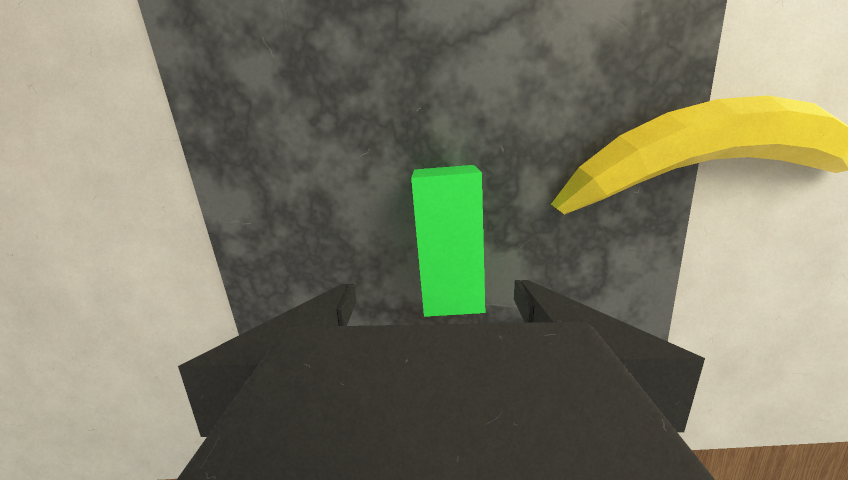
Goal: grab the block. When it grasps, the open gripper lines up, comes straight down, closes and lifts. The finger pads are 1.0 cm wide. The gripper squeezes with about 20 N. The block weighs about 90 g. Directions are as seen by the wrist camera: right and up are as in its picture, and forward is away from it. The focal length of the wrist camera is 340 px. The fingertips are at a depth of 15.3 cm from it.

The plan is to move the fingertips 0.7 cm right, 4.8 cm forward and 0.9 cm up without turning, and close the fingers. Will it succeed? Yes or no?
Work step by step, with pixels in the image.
Open fingertips: (384, 265) and (504, 262)
Their height above the table: 2.4 cm
Way in: clear.
The fingers overlap it by 1.0 cm from their tips.
Width at the pads: 3.5 cm
Once gripped, the pads press on it head-on.
Weight: about 90 g
Center of mass: (449, 239), 1.2 cm horizontally from the middle of where it's gripped
The pads can hold that.
Answer: Yes

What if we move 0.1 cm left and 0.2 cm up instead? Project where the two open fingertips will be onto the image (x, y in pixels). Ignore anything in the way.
(353, 287) and (511, 284)

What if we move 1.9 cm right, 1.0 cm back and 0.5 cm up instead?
(395, 284) and (565, 280)

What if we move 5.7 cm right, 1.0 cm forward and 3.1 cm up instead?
(478, 224) and (628, 221)

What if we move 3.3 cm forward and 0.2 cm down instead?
(367, 286) and (497, 283)
